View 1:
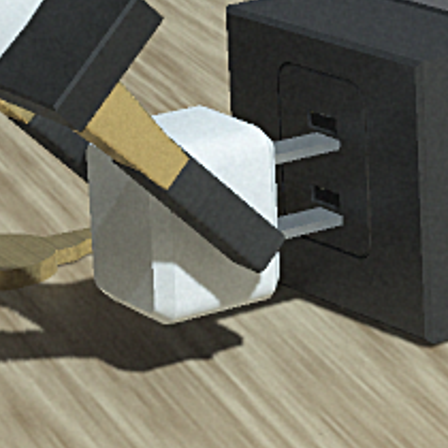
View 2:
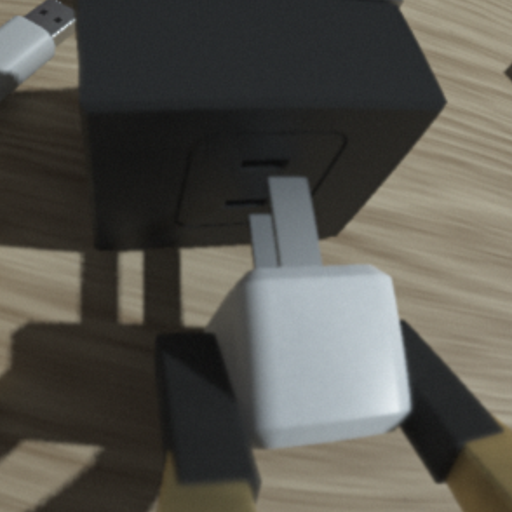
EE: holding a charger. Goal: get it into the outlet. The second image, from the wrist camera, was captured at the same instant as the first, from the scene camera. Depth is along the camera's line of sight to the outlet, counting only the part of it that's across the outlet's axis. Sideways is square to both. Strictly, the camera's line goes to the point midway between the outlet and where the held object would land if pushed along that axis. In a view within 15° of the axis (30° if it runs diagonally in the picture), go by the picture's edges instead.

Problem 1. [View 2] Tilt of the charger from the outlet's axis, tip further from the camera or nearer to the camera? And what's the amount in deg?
1.3 degrees further
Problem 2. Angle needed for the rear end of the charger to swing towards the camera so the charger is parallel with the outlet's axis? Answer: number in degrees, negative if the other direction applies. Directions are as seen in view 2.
-1.3
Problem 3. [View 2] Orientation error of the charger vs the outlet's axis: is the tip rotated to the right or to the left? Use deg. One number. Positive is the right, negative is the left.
2.7
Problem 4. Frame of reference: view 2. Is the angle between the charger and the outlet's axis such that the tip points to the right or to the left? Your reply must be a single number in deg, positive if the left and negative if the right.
-2.7
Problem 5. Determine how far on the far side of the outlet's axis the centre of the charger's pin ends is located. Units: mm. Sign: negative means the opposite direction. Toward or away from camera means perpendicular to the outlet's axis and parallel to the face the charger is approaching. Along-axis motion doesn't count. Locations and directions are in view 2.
3.1
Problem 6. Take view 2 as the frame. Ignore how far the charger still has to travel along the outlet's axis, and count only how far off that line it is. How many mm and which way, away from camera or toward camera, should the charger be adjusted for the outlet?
3.1 mm toward the camera.
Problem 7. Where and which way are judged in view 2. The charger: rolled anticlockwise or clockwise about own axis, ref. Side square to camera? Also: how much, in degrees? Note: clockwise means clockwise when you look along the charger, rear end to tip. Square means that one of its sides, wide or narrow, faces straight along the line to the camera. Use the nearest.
20.0 degrees clockwise
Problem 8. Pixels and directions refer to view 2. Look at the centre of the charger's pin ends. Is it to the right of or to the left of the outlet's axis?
right
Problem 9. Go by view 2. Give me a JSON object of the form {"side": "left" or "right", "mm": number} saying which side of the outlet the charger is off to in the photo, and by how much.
{"side": "right", "mm": 3.0}
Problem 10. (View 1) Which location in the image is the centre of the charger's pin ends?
[331, 178]
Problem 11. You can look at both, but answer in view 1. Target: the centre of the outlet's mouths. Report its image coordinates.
[323, 160]
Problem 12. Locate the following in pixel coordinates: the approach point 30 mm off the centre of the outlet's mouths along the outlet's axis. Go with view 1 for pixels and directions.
[170, 200]
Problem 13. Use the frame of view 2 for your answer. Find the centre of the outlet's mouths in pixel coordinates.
[254, 185]
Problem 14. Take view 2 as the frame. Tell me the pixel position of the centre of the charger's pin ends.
[275, 197]
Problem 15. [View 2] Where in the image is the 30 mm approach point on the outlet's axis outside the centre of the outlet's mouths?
[285, 372]
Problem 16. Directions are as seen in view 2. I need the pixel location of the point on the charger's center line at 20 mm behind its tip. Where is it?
[291, 315]
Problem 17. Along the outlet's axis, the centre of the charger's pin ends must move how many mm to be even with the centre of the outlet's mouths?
1.4 mm
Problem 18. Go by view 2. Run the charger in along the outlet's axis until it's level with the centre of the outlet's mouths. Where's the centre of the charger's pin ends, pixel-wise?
[273, 190]
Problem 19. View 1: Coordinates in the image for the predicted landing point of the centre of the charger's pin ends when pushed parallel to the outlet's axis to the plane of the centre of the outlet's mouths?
[338, 176]
